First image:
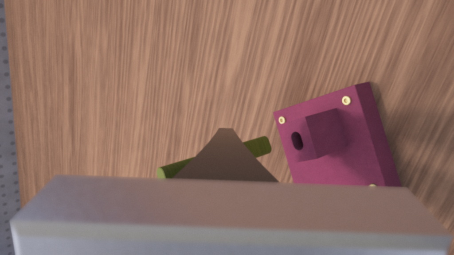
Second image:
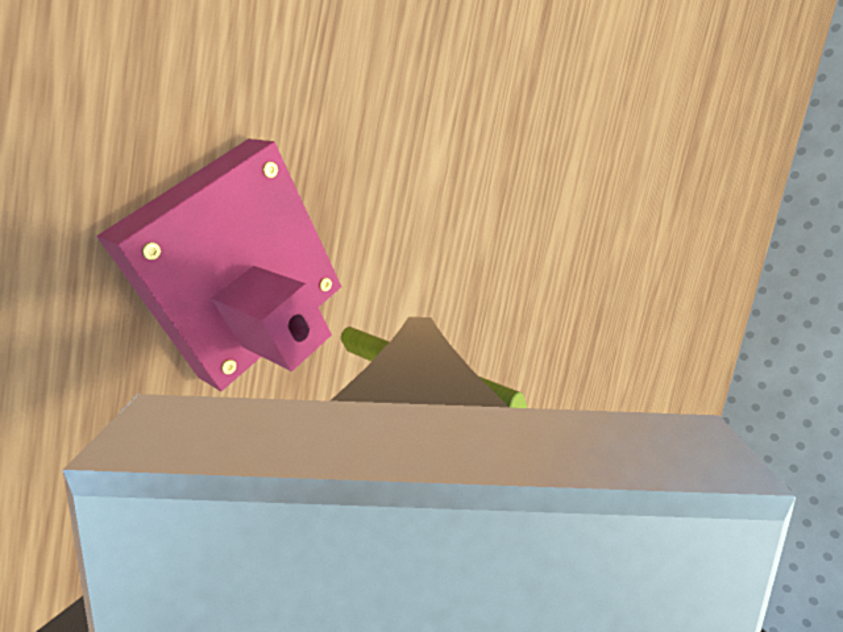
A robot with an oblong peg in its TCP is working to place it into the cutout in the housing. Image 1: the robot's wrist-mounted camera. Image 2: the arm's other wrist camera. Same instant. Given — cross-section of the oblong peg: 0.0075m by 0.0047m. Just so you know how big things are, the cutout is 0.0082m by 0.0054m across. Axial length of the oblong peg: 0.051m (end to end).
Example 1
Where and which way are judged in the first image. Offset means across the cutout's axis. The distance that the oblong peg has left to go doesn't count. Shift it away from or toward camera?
Toward

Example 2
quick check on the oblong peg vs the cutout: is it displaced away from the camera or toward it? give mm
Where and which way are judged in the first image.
away from the camera, 4 mm

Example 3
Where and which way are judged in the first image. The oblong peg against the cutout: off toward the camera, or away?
away

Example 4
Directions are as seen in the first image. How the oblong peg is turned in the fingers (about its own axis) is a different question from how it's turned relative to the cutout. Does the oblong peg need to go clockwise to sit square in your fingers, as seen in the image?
Yes

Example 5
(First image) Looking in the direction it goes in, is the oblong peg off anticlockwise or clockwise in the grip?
anticlockwise

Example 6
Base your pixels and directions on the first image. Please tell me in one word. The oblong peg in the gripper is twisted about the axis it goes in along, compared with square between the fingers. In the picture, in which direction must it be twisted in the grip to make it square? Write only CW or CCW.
CW

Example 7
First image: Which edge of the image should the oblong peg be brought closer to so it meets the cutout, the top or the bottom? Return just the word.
bottom

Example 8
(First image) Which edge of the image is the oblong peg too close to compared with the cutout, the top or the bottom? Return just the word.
top

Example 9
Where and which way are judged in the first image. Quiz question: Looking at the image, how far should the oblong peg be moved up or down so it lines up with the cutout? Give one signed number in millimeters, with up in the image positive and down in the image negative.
-3 mm
